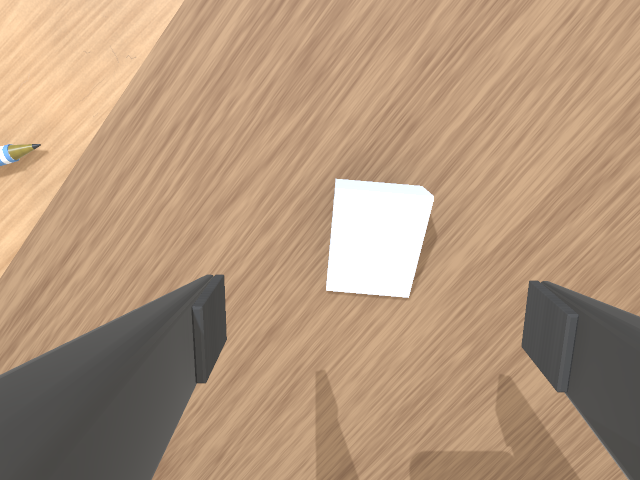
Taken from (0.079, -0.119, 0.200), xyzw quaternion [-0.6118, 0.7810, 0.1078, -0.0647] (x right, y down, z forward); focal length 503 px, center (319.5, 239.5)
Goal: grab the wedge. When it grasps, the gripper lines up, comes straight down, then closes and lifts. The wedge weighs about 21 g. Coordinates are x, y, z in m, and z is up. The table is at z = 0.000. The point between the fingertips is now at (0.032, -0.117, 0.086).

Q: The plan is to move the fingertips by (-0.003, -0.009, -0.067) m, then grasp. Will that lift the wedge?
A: No

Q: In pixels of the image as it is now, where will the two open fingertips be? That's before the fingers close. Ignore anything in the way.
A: (289, 242) and (484, 246)

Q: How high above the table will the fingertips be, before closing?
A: 0.020 m
